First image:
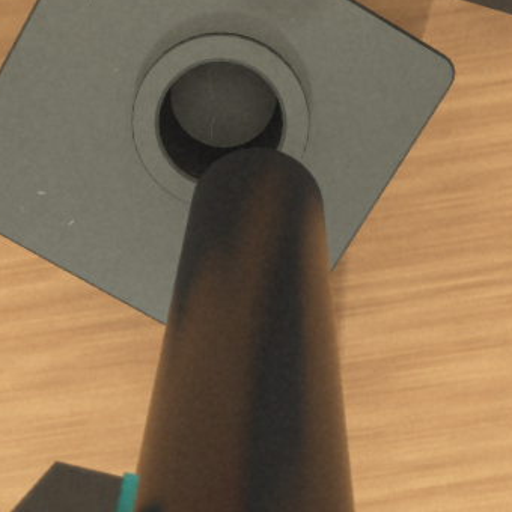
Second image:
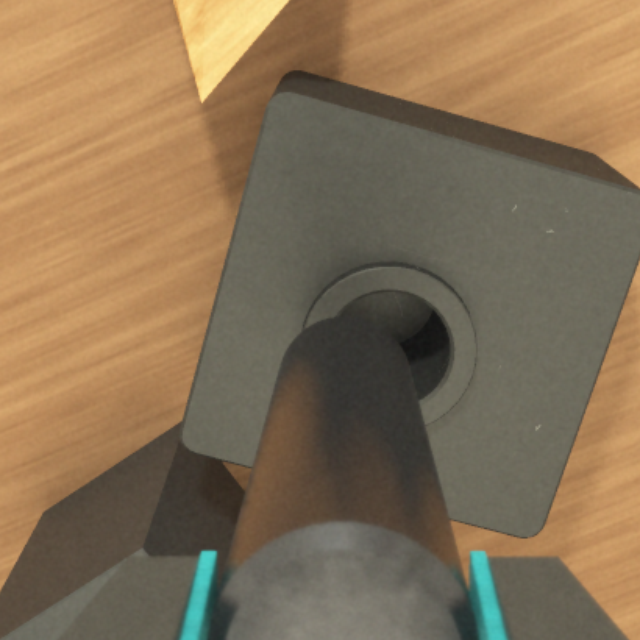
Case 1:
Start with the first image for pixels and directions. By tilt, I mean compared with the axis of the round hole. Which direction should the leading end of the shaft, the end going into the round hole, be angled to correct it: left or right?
left
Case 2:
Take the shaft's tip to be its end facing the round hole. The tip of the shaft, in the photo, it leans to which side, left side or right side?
right
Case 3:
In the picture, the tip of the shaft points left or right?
right
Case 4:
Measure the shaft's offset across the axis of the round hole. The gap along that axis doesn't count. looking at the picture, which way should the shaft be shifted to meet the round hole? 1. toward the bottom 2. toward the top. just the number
2
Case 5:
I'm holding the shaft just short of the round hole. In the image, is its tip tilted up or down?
Up
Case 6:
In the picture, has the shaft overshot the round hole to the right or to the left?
It has overshot to the right.
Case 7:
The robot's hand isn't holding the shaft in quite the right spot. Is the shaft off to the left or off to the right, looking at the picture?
It's off to the right.
